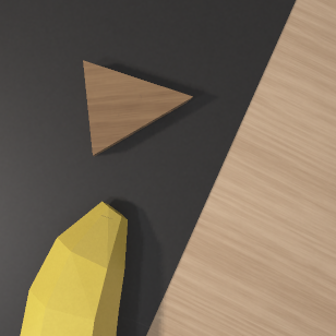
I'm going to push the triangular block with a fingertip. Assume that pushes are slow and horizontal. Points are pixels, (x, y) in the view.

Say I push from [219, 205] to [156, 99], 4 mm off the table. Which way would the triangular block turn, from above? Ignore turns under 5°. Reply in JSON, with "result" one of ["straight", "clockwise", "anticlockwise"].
{"result": "anticlockwise"}
